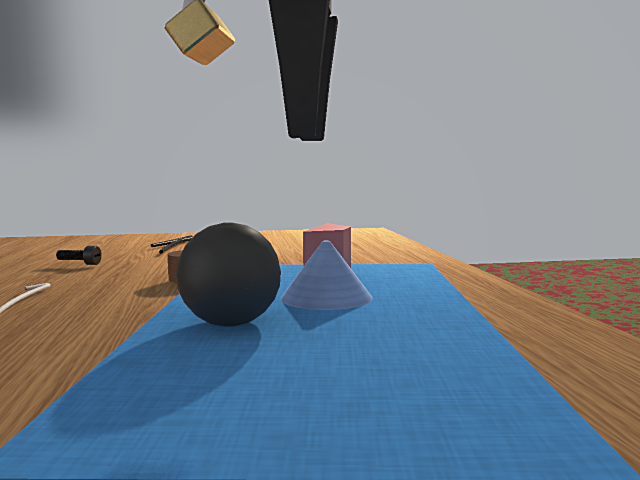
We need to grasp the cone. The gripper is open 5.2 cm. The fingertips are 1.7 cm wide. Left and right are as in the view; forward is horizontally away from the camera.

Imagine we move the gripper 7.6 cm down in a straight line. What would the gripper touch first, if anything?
Nothing
